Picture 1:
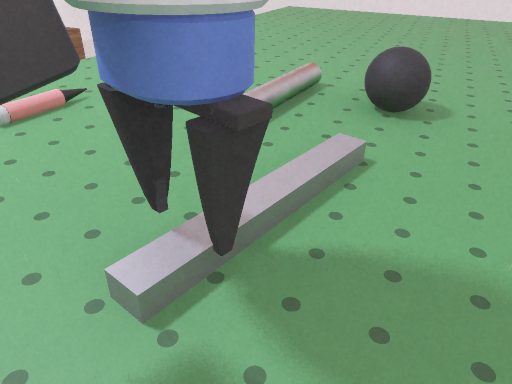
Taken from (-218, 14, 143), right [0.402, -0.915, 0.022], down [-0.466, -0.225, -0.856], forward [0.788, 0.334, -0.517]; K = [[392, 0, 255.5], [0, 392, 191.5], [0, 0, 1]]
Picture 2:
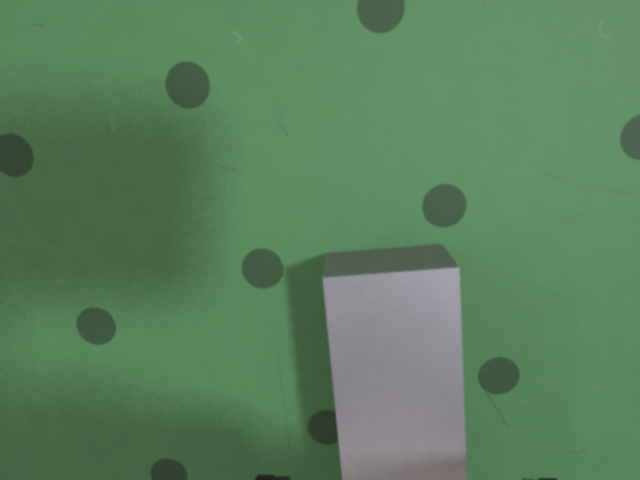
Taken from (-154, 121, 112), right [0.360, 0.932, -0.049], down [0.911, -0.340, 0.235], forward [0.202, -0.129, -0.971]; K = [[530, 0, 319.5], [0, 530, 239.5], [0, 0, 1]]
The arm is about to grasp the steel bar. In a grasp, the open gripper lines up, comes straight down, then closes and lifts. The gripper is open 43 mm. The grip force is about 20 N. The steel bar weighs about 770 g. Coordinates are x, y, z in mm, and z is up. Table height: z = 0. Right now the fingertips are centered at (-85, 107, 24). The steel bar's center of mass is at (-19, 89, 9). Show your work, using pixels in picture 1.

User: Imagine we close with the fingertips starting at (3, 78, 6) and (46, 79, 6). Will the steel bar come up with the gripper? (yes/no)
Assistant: Open fingertips: (296, 192) and (313, 165)
Their height above the table: 6 mm
Way in: a finger hits the steel bar at (311, 150).
Answer: no
